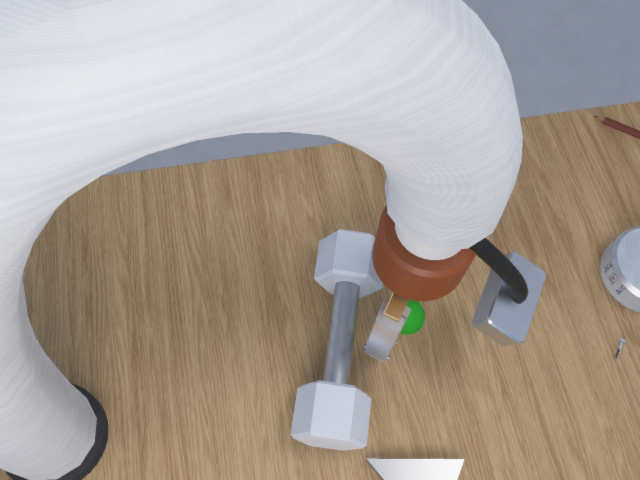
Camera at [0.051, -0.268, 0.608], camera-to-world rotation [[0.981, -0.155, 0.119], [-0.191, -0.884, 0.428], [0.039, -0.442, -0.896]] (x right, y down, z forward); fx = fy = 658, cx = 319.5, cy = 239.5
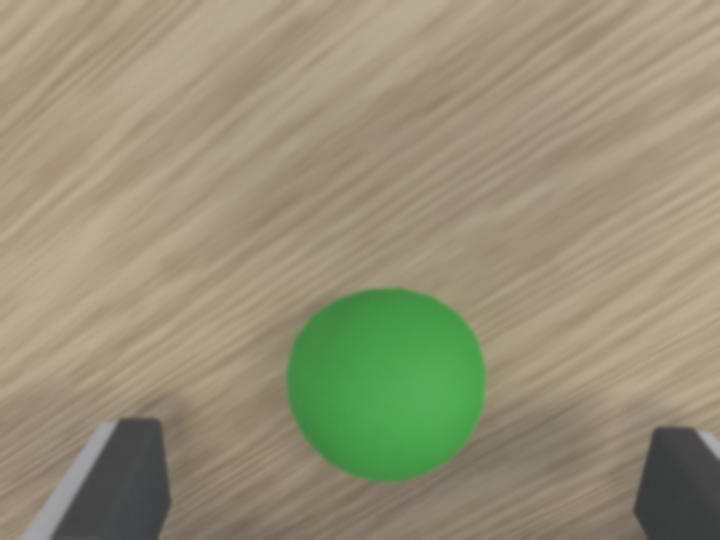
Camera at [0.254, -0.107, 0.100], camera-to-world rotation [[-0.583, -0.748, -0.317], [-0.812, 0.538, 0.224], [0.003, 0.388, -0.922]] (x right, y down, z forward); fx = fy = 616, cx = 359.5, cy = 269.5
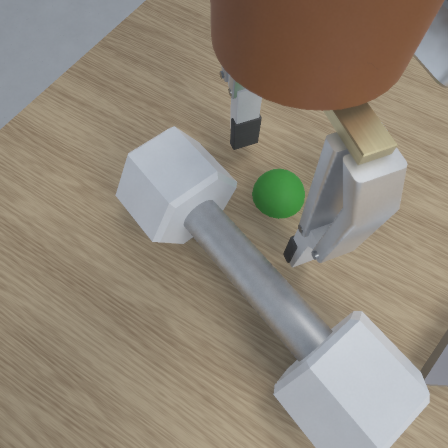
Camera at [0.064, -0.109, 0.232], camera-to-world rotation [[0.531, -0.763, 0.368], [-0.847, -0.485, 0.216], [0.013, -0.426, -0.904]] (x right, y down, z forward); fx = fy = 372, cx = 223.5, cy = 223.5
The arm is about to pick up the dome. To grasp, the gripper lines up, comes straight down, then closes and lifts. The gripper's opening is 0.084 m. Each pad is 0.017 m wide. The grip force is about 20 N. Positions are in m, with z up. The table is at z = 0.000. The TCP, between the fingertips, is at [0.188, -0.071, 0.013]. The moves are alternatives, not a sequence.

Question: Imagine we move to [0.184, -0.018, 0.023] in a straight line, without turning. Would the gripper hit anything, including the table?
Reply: Yes

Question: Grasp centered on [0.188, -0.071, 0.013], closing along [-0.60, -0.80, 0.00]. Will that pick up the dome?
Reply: No.
